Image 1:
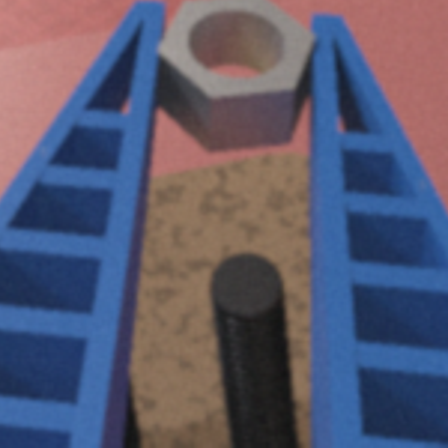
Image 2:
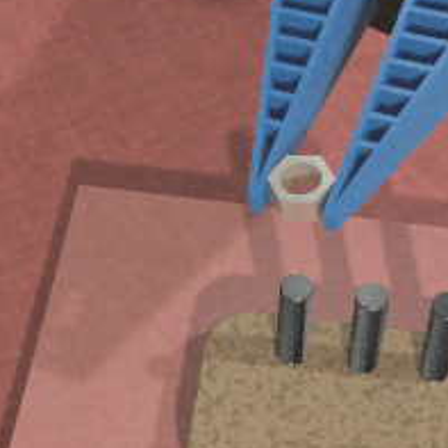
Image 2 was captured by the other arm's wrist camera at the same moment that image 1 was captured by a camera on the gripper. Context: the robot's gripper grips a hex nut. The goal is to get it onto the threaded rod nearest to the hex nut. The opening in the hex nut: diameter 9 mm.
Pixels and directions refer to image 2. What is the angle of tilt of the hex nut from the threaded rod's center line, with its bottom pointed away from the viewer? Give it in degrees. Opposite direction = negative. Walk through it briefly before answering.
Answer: If it were straight, the hex nut would be seen about 39° from end-on
It's seen about 39° from end-on
Its tail end leans 39 - 39 = 0°
Answer: 0
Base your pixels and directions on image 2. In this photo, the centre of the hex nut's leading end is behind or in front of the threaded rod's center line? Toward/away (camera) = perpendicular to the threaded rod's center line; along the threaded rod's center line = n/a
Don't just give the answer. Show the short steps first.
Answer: Image 2: bottom at (303, 198), threaded rod at (296, 286)
Image 1: bottom at (234, 99), threaded rod at (245, 282)
Let g be the gap along the axis, d the offset away from image 2's camera, and s the offset to the right in image 2
s ≈ -0.4 mm
In image 2 it looks 19.0 mm out along the axis: 0.59 g + 0.81 d = 19.0
In image 1 it looks 15.4 mm out along the axis: 0.61 g - 0.79 d - 0.12 s = 15.4
Solving: g = 28.6 mm, d = 2.6 mm
Answer: behind
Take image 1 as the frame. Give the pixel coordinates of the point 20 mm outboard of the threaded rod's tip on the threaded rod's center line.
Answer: (230, 146)
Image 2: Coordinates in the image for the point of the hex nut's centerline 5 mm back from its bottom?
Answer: (301, 183)
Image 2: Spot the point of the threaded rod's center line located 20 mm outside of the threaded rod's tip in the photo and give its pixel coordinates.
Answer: (301, 233)
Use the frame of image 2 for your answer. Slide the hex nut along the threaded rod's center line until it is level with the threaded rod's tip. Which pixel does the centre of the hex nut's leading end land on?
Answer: (295, 277)
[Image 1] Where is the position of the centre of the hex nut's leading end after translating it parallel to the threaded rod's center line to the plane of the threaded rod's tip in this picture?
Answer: (256, 304)
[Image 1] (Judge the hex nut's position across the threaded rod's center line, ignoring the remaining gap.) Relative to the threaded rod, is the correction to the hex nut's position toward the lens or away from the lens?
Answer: Away from the lens
